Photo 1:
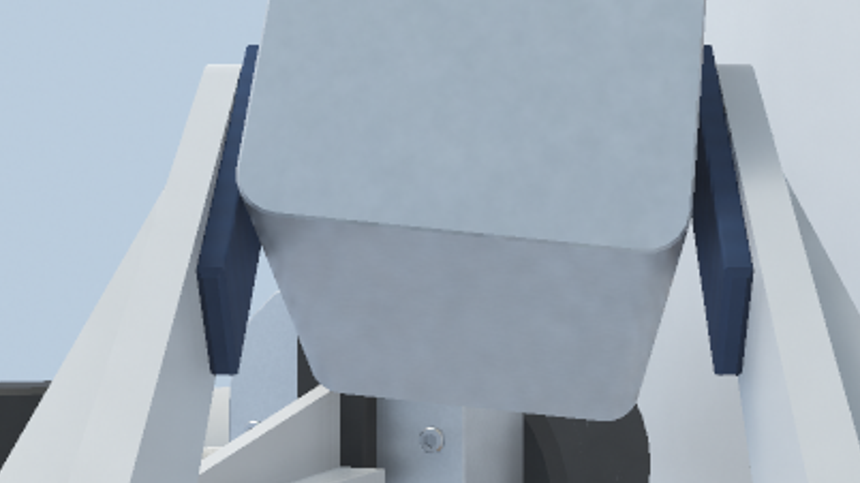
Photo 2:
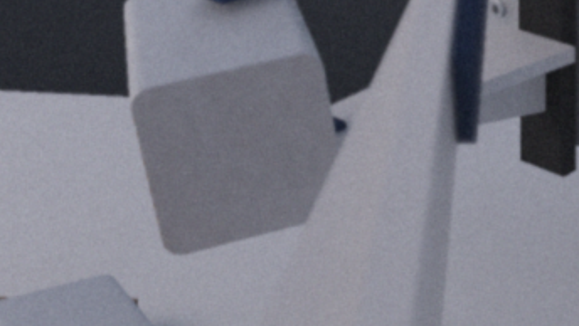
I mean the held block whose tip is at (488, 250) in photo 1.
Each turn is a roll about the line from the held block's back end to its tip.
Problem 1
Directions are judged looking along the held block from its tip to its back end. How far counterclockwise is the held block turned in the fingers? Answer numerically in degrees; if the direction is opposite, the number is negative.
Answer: +6

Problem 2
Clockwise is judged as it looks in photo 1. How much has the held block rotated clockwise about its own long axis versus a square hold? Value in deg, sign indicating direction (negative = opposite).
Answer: +6

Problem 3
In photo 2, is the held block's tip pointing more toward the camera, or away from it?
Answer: toward

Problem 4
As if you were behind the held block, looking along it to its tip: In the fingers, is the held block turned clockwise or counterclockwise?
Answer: clockwise
